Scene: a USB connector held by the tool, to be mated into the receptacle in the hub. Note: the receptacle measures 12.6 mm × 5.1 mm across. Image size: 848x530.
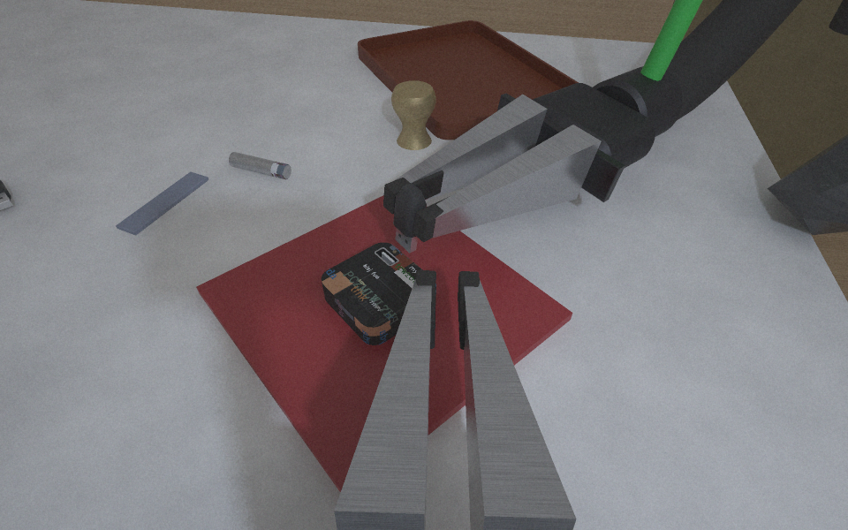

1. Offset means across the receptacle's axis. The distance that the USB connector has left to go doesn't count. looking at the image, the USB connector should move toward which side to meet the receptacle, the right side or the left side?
the left side

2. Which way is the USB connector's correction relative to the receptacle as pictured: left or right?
Left

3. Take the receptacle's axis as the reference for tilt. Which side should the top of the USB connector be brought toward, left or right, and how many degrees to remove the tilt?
Left, 6°

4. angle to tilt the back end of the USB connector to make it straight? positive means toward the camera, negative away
-2°
